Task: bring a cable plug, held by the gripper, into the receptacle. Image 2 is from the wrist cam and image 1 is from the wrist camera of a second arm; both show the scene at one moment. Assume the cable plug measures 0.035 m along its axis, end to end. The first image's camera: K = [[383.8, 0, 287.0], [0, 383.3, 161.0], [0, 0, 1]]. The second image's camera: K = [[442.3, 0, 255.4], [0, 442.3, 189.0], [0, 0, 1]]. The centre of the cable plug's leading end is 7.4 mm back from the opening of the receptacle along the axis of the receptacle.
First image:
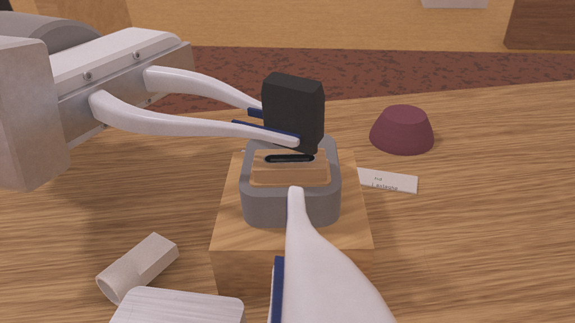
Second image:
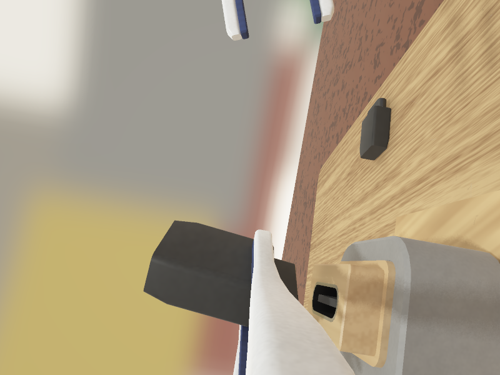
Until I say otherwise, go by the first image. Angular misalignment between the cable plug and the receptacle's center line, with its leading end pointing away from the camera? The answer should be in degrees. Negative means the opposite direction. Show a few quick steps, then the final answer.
If it were straight, the cable plug would be seen about 58° from end-on
It's seen about 51° from end-on
Its rear end leans 58 - 51 = 7° towards the camera, so its leading end points away from the camera
Answer: +7
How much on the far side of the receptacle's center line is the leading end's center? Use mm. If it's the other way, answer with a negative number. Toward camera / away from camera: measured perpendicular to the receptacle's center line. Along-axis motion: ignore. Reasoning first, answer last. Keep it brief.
The first image: leading end at (294, 146), receptacle at (289, 158)
The second image: leading end at (293, 291), receptacle at (323, 300)
Let g be the gap along the axis, d the offset away from the first image's camera, and s the offset to the right in the first image
s ≈ 2.5 mm
In the first image it looks 5.6 mm out along the axis: 0.83 g + 0.56 d = 5.6
In the second image it looks -1.0 mm across the axis (down is positive): 1.0 d = -1.0
Solving: g = 7.4 mm, d = -1.0 mm
Answer: -1.0
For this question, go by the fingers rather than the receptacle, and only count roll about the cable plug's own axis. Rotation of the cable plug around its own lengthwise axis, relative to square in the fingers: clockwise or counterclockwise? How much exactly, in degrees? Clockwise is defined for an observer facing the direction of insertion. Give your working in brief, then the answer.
Across its leading end, its midline runs from (272, 140) to (316, 153)
Square in the fingers, that would run from (273, 140) to (316, 153)
So it's rolled about 0°
Answer: 0°
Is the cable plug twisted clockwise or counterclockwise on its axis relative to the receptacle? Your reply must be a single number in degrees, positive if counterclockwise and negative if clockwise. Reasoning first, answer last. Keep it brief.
Across its leading end, its midline runs from (272, 140) to (316, 153)
Matched to the receptacle, that would run from (269, 146) to (318, 145)
So it's rolled about 27° clockwise
Answer: -27
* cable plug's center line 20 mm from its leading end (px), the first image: (293, 111)
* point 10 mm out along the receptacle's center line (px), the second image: (284, 293)
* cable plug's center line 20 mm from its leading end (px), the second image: (217, 269)
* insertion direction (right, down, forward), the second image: [0.98, 0.18, 0.06]
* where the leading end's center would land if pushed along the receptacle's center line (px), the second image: (321, 295)
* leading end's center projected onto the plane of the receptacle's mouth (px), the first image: (294, 159)
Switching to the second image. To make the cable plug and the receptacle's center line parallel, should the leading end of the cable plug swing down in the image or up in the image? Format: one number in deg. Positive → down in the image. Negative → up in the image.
-6
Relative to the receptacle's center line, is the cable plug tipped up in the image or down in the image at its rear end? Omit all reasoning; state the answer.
up
